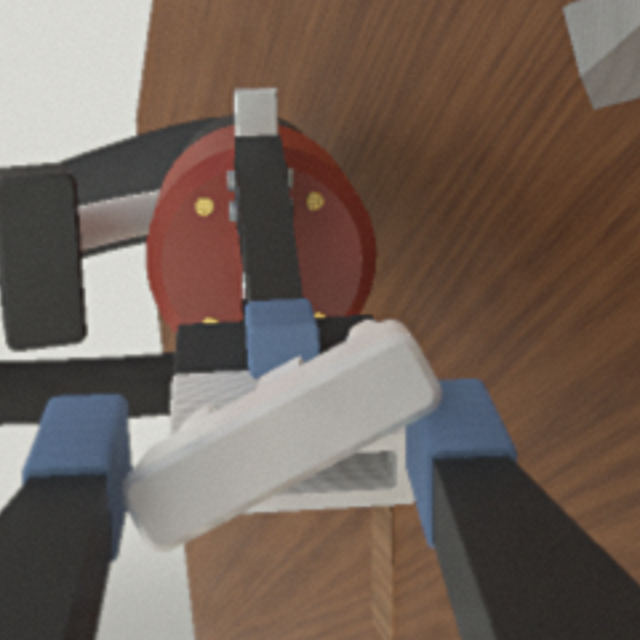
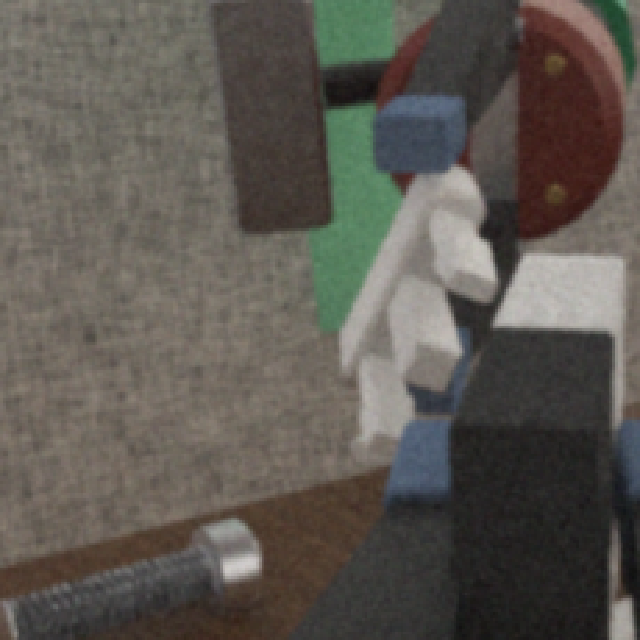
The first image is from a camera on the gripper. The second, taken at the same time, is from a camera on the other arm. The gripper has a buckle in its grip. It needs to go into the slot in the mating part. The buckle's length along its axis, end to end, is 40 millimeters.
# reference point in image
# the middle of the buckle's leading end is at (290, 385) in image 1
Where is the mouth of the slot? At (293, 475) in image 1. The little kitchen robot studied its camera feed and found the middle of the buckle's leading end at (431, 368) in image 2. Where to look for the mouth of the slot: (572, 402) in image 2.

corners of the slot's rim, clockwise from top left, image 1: (186, 461), (397, 450), (397, 488), (189, 500)
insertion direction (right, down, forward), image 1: [-0.04, -0.29, 0.96]
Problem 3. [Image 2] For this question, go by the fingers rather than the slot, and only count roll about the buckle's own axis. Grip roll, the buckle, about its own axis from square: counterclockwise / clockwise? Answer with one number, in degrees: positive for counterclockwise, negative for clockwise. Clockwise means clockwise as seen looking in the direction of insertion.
26.0
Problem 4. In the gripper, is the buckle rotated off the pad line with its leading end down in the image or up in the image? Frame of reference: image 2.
down
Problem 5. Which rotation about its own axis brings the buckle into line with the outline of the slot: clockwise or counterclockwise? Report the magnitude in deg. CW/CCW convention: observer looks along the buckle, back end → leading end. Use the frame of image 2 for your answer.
26.6 degrees clockwise
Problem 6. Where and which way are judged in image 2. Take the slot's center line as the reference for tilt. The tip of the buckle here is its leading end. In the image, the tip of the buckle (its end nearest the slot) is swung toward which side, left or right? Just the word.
right
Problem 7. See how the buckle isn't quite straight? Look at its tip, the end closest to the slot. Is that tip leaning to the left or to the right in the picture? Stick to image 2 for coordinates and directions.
Right
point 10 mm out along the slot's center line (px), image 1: (297, 511)
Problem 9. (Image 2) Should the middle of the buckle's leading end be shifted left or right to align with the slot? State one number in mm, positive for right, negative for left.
19
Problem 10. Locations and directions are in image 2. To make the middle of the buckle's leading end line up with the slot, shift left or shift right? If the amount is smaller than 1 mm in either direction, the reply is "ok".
right
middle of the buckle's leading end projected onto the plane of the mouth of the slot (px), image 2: (418, 392)
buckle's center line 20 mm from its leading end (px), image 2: (417, 307)
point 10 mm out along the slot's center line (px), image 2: (578, 371)
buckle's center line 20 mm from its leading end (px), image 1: (286, 411)
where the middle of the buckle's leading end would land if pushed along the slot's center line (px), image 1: (287, 361)
